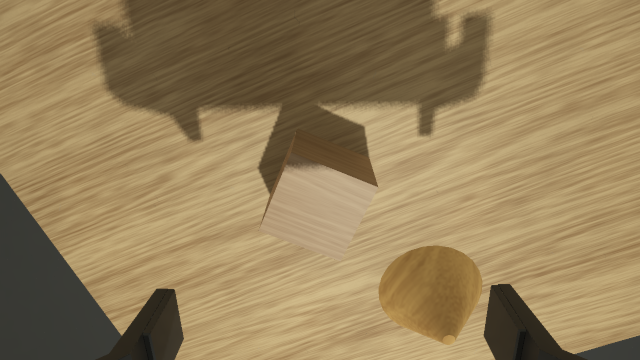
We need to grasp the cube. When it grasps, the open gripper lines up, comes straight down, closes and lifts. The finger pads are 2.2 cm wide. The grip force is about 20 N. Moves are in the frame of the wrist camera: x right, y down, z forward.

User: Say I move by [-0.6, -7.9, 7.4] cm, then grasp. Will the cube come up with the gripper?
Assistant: No.

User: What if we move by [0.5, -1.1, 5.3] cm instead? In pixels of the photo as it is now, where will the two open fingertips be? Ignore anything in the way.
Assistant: [226, 255] and [451, 252]

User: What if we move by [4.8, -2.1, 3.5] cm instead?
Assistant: [315, 241] and [563, 237]

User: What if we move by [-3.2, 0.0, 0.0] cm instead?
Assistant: [89, 314] and [394, 310]

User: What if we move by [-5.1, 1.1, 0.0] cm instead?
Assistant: [36, 344] and [340, 341]

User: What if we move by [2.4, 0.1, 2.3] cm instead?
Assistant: [257, 298] and [522, 295]

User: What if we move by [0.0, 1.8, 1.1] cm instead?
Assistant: [189, 352] and [475, 349]

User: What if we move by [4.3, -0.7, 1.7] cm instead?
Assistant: [303, 281] and [579, 277]
